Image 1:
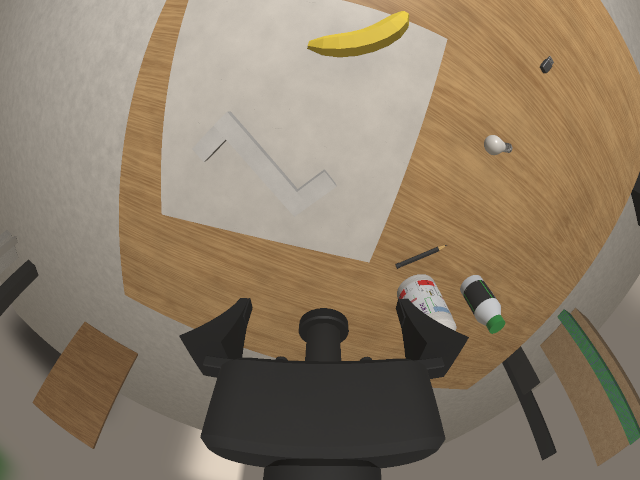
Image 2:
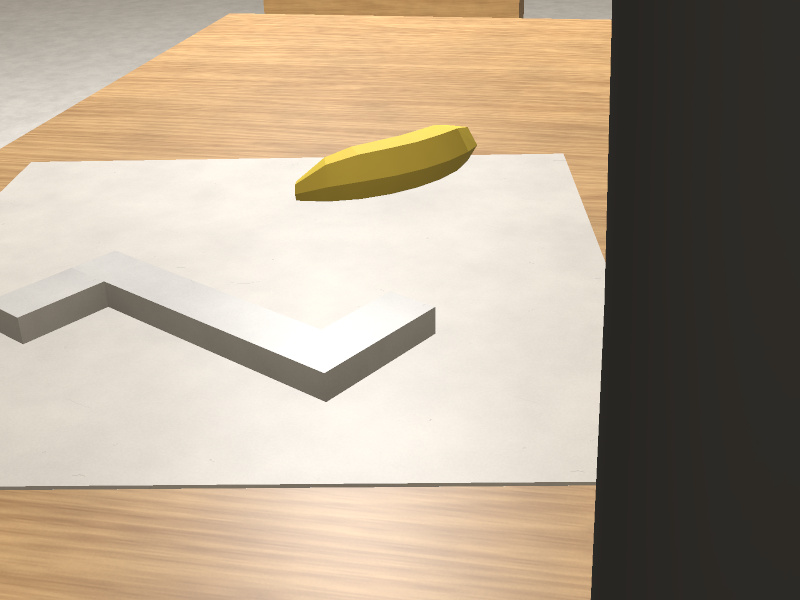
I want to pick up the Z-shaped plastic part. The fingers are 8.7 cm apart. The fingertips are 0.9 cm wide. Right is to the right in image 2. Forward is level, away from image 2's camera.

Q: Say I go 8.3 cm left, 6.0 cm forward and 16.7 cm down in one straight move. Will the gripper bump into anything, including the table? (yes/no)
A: no
